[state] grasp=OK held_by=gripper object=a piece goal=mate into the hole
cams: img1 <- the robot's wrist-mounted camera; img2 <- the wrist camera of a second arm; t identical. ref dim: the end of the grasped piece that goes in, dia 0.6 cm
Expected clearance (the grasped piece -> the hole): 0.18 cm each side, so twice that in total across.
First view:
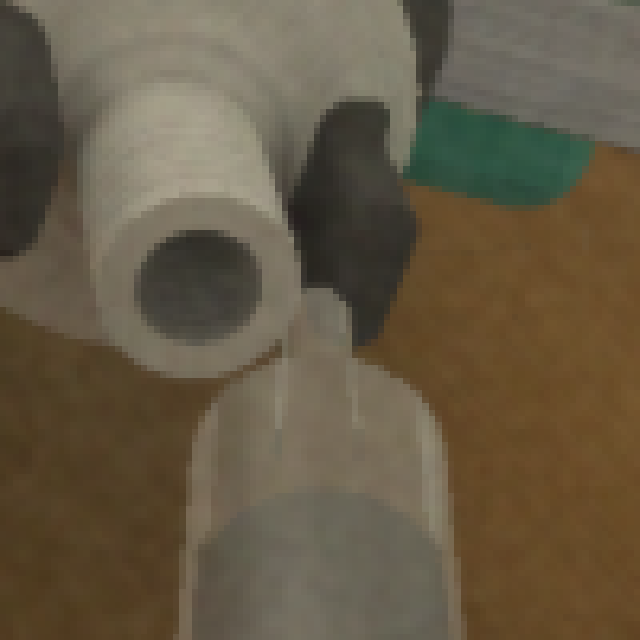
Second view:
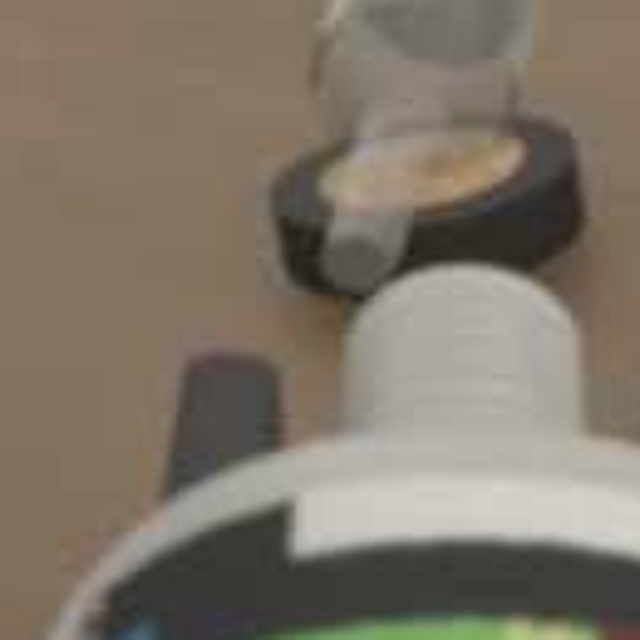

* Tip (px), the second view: [357, 264]
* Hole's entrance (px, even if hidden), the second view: [463, 357]
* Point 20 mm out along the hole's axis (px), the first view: [231, 416]
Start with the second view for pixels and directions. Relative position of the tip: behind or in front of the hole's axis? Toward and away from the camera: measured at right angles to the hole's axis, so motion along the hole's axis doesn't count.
In front
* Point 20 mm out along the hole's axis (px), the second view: [462, 191]
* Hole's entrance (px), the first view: [199, 287]
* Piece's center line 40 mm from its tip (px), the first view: [320, 596]
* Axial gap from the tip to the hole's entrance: 6.7 mm
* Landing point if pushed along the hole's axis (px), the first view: [303, 276]
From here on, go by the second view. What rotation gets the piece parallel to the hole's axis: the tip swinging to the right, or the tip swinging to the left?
Right
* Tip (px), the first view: [316, 316]
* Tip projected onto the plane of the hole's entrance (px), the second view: [353, 323]
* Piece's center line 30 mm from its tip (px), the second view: [425, 50]
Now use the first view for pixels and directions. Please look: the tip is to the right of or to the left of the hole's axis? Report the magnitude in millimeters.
Right, 7.7 mm
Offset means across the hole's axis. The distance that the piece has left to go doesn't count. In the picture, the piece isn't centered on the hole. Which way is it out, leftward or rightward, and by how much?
Rightward, 7.7 mm
